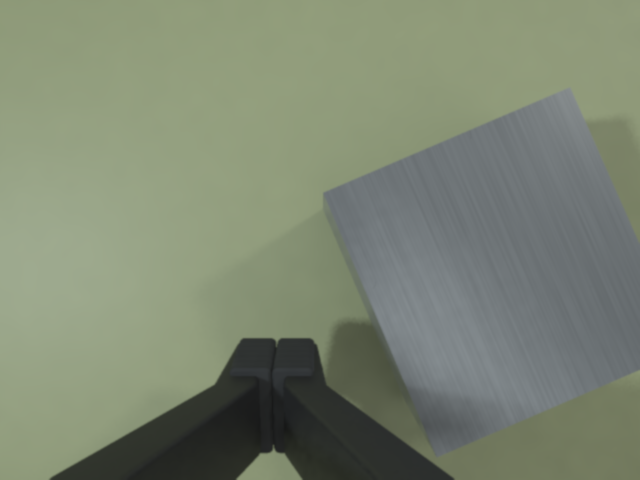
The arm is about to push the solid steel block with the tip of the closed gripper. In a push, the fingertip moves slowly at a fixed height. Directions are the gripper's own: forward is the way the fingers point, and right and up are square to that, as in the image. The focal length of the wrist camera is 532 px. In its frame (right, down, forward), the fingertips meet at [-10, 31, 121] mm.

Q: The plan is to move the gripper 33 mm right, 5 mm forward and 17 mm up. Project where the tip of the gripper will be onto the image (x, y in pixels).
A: [424, 300]

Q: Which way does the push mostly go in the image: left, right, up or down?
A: right

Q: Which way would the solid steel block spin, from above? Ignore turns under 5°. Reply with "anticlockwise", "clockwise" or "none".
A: none

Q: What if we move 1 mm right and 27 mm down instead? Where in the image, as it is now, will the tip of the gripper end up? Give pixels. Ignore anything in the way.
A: [284, 475]

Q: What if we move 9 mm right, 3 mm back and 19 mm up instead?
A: [317, 306]

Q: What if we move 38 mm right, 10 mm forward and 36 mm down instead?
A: [429, 478]
